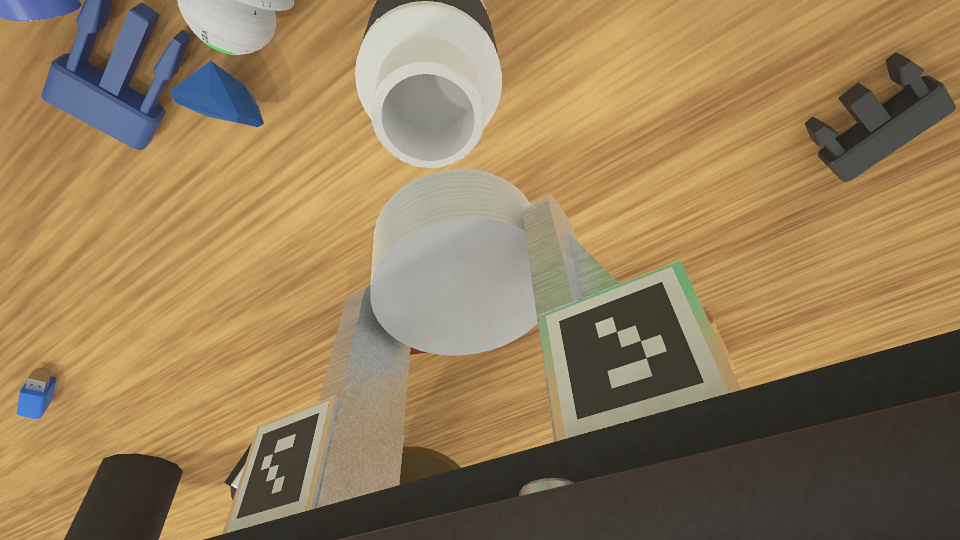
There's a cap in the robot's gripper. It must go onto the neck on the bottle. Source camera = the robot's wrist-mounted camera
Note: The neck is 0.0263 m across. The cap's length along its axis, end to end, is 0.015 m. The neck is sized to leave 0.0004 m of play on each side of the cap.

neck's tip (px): (428, 120)
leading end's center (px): (457, 241)
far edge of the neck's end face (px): (429, 167)
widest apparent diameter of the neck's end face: 110 px
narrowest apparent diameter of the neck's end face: 101 px
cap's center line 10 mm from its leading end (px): (462, 274)
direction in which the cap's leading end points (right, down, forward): [-0.13, -0.65, 0.75]
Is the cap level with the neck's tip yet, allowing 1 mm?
no
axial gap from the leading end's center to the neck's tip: 33 mm
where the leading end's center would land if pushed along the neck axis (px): (453, 152)
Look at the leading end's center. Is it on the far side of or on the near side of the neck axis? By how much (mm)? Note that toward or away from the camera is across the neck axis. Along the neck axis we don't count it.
8 mm to the far side
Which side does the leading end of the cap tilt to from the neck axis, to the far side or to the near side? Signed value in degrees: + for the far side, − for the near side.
5
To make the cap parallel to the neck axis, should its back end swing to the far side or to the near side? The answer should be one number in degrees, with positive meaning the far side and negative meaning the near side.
5
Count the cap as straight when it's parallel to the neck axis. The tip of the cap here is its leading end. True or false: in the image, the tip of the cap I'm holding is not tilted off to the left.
False
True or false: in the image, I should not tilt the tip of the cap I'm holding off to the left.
True
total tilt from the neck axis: 6 deg
